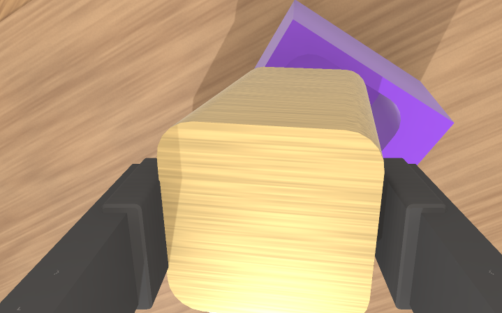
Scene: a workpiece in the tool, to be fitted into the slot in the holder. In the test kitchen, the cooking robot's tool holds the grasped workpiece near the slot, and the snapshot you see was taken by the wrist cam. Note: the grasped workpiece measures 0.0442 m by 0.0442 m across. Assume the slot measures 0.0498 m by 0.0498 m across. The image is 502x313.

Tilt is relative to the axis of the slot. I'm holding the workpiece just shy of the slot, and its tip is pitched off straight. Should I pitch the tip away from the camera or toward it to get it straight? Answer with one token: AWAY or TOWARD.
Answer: TOWARD
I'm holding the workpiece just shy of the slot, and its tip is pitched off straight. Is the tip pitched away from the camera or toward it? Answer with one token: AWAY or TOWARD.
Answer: AWAY
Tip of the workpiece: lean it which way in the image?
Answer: Left
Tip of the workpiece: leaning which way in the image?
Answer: Right
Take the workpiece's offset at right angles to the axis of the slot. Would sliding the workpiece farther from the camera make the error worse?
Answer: No
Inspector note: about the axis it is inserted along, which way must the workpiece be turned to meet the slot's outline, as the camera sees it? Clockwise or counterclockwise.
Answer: clockwise
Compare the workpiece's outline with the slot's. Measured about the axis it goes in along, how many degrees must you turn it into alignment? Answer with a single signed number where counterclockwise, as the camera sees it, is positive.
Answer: -31 degrees
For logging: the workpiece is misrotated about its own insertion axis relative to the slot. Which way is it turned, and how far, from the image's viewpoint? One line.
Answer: counterclockwise 31 degrees
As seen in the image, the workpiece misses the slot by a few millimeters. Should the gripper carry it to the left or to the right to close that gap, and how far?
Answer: To the right, 6.7 mm
